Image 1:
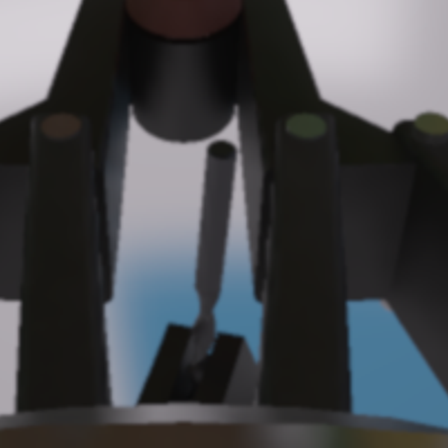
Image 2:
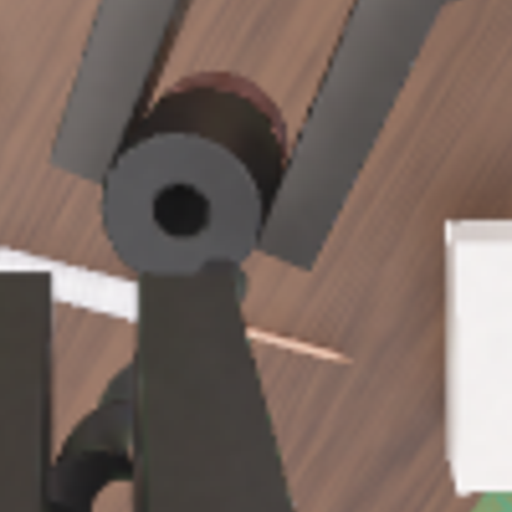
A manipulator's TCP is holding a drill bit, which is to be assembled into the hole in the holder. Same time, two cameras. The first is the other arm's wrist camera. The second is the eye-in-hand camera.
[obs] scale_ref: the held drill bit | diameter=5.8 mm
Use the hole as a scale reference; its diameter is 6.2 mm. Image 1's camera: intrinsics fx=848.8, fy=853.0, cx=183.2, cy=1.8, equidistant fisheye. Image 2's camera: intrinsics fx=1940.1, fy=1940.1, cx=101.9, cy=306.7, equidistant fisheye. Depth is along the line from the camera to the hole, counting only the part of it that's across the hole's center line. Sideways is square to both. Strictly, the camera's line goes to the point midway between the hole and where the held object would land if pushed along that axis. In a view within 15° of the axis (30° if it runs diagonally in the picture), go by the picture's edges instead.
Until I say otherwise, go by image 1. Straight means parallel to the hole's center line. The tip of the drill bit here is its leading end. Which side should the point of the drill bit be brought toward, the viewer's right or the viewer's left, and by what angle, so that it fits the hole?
The viewer's left, 3°
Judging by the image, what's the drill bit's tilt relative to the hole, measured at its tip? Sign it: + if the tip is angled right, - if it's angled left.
3°
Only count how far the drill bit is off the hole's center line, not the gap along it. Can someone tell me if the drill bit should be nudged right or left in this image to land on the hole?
It should be nudged left.
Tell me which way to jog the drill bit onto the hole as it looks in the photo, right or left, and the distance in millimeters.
Left, 7.0 millimeters
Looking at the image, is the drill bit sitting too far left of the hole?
No
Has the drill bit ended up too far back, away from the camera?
Yes
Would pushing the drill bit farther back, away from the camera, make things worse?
Yes
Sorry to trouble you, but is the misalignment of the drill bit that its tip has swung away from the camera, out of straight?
Yes
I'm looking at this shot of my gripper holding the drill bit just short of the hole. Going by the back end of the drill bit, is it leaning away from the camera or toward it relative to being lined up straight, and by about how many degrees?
Toward the camera, 8°
